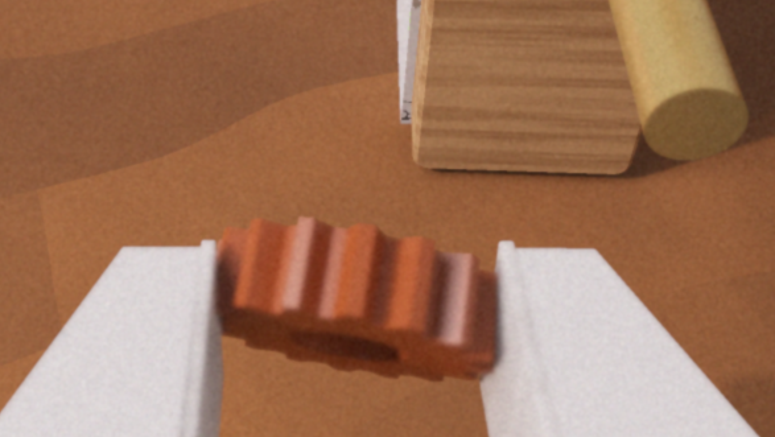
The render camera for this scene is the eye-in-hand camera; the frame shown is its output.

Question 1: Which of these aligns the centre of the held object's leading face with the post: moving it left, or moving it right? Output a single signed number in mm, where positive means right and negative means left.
30
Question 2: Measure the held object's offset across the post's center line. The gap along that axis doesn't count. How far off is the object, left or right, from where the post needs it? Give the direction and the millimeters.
30 mm left
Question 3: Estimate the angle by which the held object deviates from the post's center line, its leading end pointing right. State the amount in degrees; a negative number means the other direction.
13
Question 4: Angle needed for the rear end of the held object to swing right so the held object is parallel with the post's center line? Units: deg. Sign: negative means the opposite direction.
13
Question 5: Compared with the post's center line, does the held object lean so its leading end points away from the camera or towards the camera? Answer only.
towards
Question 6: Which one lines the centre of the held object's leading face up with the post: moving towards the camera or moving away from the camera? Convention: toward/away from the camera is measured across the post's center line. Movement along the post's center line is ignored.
towards
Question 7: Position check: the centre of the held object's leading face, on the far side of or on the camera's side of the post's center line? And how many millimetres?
far side, 1 mm
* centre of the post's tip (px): (695, 125)
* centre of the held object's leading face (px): (359, 266)
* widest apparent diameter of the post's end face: 106 px
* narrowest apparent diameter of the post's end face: 69 px
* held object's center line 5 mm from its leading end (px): (350, 323)
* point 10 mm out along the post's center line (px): (722, 211)
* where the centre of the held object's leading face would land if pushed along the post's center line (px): (360, 176)
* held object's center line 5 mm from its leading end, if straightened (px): (359, 313)
